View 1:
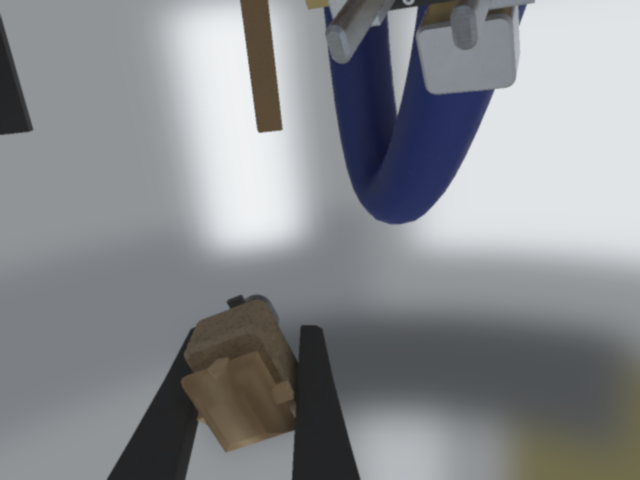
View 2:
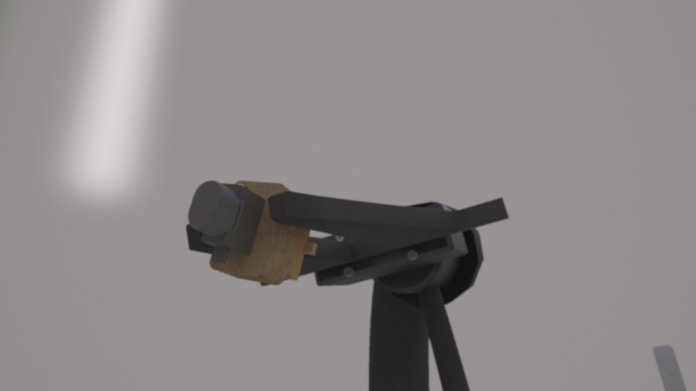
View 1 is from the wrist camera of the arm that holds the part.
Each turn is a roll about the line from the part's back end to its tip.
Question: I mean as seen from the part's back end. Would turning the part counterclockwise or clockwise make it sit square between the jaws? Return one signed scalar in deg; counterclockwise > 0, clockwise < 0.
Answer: -22

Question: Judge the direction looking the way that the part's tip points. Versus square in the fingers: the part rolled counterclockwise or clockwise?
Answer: counterclockwise

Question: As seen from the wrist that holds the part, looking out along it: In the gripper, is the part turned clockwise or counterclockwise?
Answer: counterclockwise
